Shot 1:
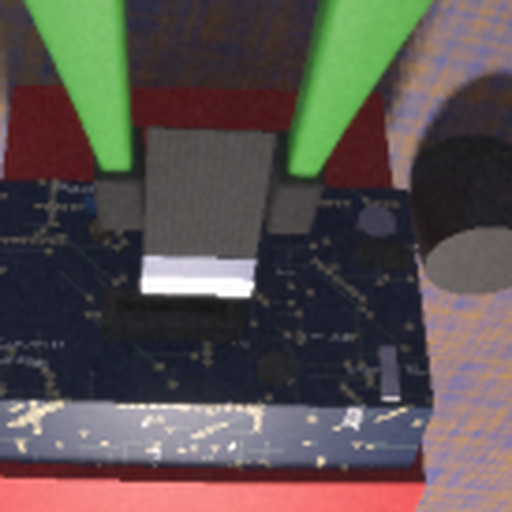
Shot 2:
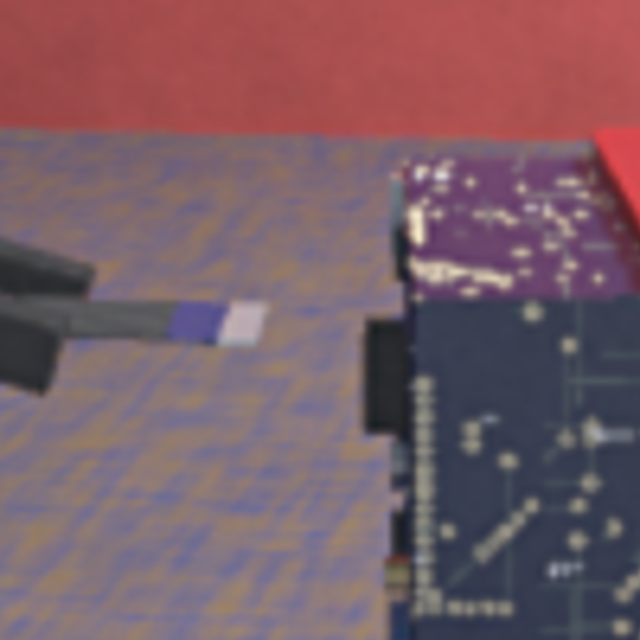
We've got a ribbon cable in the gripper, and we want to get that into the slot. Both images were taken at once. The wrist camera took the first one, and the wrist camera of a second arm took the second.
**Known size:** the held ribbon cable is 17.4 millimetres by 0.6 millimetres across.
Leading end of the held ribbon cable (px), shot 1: [196, 291]
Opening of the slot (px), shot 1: [172, 305]
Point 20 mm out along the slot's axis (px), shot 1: [174, 235]
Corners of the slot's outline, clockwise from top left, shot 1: [117, 299], [227, 302], [227, 311], [117, 309]
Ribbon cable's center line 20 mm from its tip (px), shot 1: [203, 218]
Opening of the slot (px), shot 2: [363, 373]
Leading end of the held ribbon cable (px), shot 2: [261, 324]
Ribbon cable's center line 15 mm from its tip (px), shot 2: [128, 319]
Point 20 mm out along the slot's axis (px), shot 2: [182, 374]
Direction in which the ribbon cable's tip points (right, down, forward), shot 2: [1.00, 0.02, -0.07]
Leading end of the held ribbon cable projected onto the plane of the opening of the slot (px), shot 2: [363, 323]
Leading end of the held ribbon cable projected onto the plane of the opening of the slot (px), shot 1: [194, 329]

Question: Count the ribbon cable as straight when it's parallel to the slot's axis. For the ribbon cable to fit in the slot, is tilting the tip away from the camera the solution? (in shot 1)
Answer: No

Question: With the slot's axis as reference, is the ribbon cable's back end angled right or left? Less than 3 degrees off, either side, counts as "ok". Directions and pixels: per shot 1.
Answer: ok

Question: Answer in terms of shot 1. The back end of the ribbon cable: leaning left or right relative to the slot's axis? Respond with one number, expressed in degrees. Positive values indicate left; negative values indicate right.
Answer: -1

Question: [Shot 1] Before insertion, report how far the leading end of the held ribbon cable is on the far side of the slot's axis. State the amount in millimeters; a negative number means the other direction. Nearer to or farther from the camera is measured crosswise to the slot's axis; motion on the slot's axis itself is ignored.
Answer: -4.7

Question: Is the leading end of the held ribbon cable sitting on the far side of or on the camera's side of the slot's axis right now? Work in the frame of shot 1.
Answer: Camera's side

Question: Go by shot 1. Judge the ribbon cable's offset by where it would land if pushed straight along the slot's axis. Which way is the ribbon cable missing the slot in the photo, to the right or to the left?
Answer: It's missing it to the right.

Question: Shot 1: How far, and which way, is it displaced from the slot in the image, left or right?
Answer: 3.8 mm right

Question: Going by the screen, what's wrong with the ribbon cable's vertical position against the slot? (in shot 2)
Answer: It's high

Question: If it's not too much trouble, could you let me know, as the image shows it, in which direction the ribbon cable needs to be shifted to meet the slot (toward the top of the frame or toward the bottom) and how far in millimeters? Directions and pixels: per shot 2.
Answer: Toward the bottom of the frame, 5.6 mm
